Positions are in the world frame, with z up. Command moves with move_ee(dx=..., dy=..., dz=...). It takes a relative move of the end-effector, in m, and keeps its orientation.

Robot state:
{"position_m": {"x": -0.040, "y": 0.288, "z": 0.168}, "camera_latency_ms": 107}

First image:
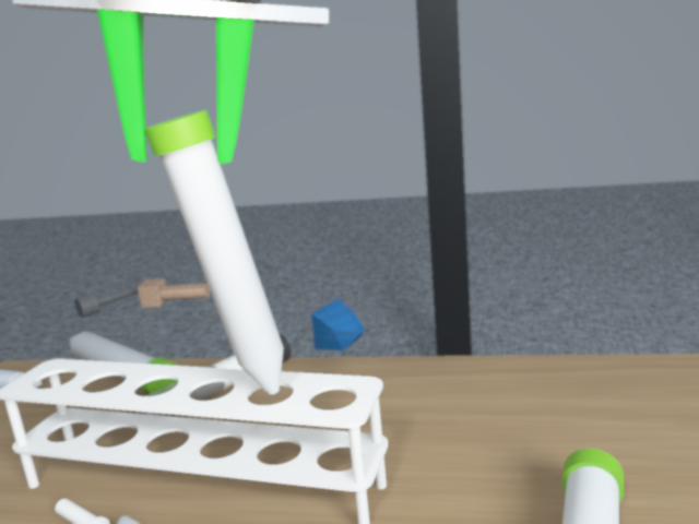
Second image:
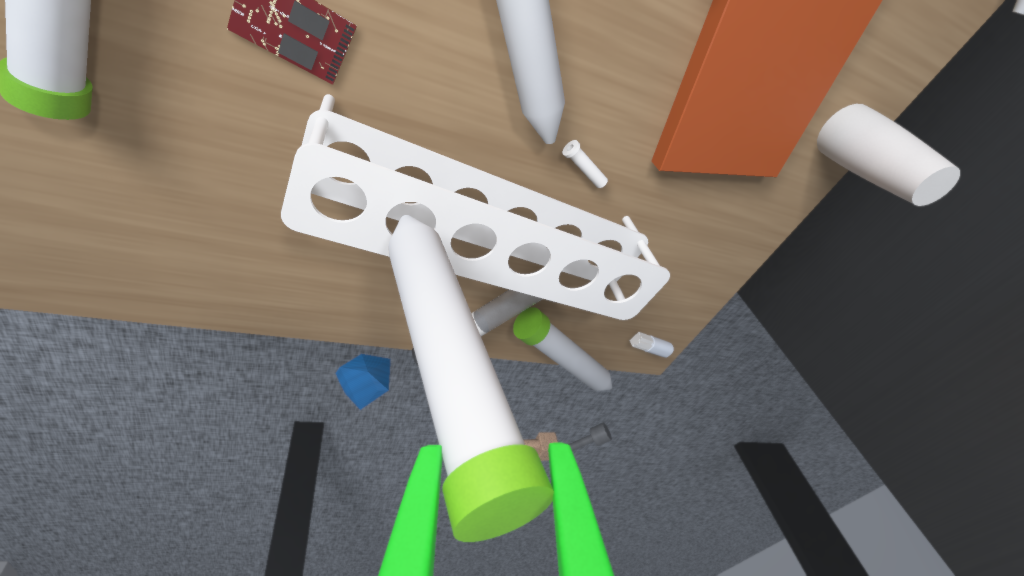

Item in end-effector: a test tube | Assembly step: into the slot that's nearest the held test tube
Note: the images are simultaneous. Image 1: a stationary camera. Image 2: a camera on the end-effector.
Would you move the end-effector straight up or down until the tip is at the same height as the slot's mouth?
move_ee(dx=0.000, dy=0.000, dz=-0.003)
